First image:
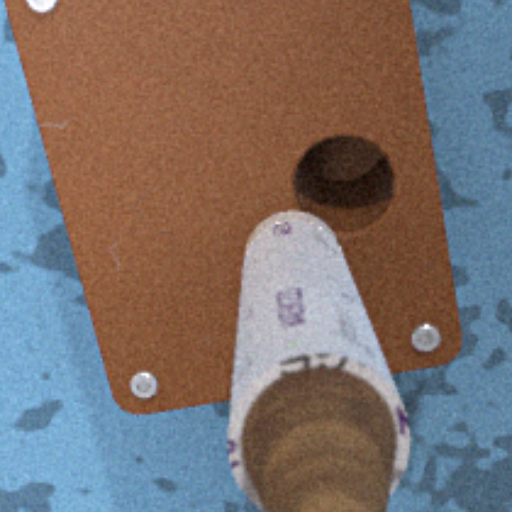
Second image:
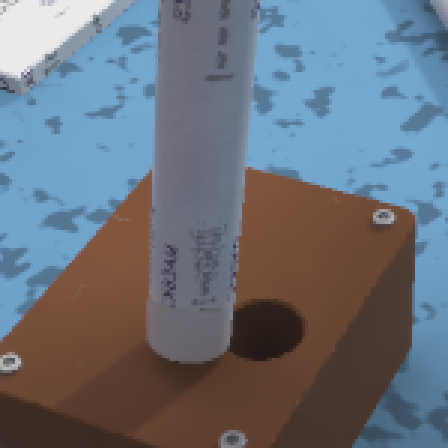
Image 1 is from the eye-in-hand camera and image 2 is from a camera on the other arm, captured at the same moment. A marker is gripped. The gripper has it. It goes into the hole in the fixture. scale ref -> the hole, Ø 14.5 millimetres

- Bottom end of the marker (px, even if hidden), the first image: x=292, y=258
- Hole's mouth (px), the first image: x=344, y=186
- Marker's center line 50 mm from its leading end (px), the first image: x=304, y=337
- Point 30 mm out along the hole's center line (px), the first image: x=348, y=260
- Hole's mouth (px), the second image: x=261, y=328
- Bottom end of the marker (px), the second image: x=188, y=342
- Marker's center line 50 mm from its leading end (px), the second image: x=205, y=62
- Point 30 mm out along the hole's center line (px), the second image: x=248, y=186
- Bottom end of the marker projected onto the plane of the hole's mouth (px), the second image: x=189, y=347
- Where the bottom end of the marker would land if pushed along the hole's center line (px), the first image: x=292, y=254
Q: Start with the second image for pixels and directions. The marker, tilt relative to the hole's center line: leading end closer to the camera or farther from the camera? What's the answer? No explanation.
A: Closer
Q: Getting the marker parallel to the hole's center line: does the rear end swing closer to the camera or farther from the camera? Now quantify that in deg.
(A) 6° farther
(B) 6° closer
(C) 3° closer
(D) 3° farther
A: B
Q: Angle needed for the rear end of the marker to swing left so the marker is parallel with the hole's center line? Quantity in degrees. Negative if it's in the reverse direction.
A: 10
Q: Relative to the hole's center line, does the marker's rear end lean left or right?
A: Right
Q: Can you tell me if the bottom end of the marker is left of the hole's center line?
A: Yes
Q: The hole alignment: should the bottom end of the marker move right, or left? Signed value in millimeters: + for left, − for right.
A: -12.6
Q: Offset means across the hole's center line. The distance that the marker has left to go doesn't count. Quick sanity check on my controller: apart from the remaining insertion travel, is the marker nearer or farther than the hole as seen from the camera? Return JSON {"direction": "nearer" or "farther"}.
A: {"direction": "nearer"}
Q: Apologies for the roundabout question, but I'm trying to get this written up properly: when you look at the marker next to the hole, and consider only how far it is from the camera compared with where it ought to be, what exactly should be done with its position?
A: Move it farther from the camera
